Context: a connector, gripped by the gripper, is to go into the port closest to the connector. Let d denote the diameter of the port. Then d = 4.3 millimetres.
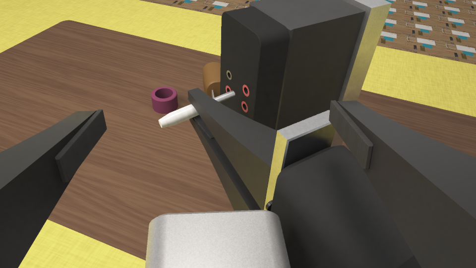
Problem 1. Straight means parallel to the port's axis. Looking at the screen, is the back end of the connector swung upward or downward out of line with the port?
downward

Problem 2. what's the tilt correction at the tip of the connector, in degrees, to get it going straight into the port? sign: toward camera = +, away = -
-4°

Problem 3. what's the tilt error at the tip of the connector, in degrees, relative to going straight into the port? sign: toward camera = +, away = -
+4°
